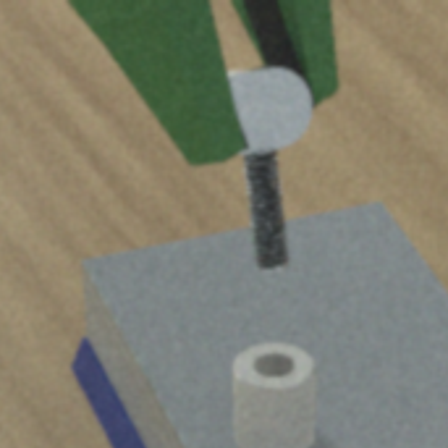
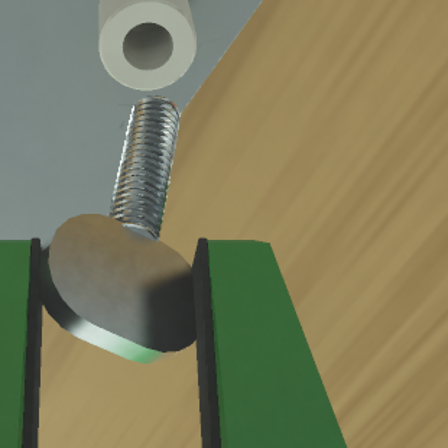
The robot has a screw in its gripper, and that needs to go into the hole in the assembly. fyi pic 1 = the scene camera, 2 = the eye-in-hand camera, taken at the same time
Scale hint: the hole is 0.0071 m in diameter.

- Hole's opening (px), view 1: (274, 365)
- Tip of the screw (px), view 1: (272, 267)
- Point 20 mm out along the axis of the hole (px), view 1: (272, 264)
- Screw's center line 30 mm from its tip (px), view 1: (251, 83)
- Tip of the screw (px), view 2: (156, 112)
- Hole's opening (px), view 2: (147, 46)
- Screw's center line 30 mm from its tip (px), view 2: (114, 324)
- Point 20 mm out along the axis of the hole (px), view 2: (155, 114)
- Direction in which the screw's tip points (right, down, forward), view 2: [0.18, -0.78, 0.59]
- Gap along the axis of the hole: 20 mm
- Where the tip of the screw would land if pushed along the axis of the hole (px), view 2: (148, 46)
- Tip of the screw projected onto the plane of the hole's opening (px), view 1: (274, 365)
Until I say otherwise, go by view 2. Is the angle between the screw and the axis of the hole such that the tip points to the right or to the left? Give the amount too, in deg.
Right, 12 degrees
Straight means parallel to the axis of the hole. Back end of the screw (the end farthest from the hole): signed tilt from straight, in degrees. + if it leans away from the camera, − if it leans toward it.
15°
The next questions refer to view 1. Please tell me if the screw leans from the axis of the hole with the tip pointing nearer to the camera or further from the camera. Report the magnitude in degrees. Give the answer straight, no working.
Nearer, 19 degrees
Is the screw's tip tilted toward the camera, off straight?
Yes.
